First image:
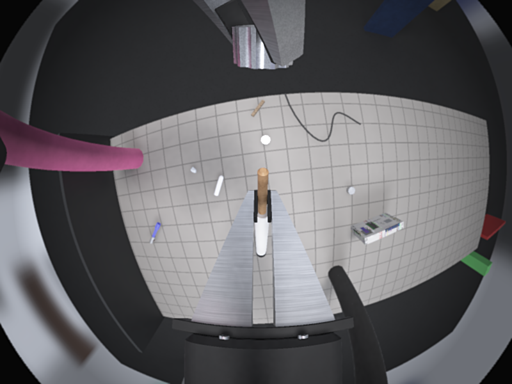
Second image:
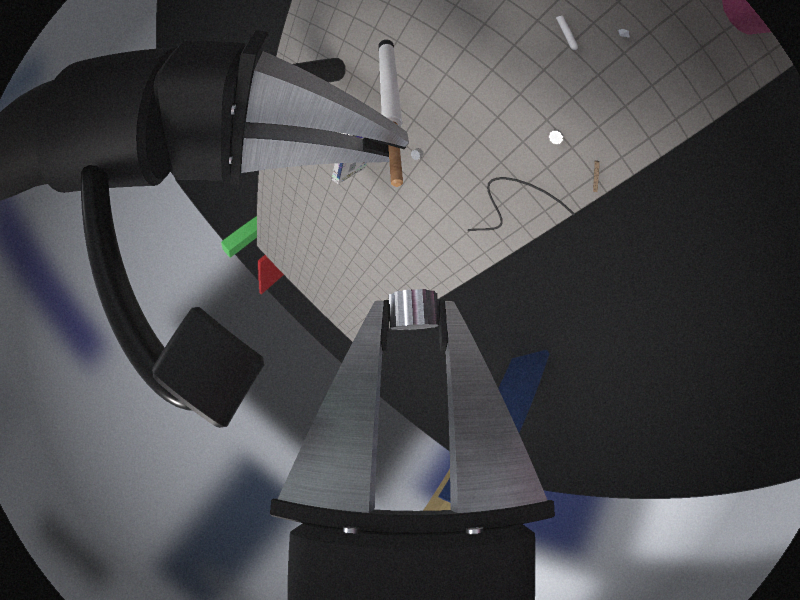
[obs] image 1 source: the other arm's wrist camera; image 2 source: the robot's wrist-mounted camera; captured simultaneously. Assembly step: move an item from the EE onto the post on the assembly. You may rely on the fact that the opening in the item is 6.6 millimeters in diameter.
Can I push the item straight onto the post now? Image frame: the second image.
Not yet. Shift the item 3.0 mm to the left and 1.3 mm nearer to the camera. Then push it straight on.
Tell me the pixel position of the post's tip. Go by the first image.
(263, 170)
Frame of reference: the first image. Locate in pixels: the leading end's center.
(263, 61)
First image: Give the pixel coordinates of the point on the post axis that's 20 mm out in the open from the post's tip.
(263, 141)
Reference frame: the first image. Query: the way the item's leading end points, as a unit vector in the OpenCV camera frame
[-0.01, 0.57, 0.82]
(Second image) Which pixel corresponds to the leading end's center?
(412, 294)
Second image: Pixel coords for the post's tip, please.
(397, 184)
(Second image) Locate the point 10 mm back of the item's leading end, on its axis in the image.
(414, 317)
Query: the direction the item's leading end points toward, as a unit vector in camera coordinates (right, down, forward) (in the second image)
[-0.05, -0.98, 0.19]
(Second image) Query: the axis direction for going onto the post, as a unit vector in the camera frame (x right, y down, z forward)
[-0.08, -0.98, 0.19]
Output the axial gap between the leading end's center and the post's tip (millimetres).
56.9 mm
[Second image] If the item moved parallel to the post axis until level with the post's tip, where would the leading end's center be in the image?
(403, 185)
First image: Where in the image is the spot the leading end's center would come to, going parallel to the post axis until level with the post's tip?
(262, 166)
